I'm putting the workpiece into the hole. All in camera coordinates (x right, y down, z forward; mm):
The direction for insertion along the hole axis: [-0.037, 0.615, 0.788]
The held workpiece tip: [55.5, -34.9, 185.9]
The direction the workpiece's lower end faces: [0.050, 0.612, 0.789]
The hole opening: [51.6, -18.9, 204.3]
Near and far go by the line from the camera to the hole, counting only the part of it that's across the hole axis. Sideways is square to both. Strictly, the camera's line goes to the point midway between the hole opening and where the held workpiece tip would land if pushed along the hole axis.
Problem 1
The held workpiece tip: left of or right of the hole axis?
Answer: right
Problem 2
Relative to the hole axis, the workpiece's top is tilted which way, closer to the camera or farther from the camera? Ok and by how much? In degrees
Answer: 2° closer
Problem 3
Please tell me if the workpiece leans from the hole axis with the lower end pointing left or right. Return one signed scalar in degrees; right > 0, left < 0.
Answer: 5
